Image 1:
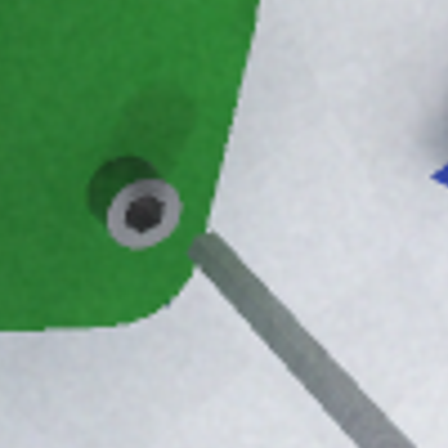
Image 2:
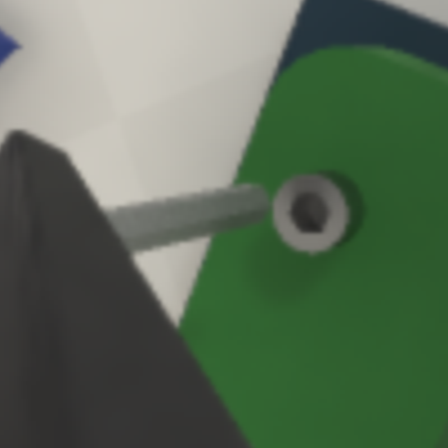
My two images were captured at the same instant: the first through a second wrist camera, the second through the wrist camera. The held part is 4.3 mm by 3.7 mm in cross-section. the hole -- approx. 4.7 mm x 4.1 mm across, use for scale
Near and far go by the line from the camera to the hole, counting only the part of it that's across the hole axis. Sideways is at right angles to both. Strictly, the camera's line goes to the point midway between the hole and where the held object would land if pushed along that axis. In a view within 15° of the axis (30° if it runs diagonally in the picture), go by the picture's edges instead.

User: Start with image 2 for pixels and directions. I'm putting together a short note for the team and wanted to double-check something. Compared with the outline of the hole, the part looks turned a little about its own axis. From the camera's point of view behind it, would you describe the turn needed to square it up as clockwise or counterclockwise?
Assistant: Counterclockwise

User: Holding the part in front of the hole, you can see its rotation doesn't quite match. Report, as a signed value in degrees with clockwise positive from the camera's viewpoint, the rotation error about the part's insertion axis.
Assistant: +12 degrees

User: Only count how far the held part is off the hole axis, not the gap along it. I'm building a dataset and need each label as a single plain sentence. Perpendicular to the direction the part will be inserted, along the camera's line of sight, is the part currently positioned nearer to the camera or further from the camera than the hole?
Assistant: It is positioned further from the camera.
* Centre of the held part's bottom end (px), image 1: (205, 247)
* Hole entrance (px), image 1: (144, 214)
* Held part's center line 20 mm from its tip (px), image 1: (302, 354)
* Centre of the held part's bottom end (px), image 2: (253, 203)
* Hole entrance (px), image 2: (309, 213)
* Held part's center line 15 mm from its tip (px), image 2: (187, 217)
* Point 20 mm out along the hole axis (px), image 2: (227, 232)
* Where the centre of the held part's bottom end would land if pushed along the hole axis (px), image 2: (279, 197)
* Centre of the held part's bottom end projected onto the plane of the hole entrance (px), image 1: (175, 215)

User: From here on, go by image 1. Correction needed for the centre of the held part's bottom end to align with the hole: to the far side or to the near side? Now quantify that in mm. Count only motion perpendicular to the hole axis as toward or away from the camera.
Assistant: 3 mm to the near side

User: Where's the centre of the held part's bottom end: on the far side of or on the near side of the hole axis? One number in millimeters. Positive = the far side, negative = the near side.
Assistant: 3
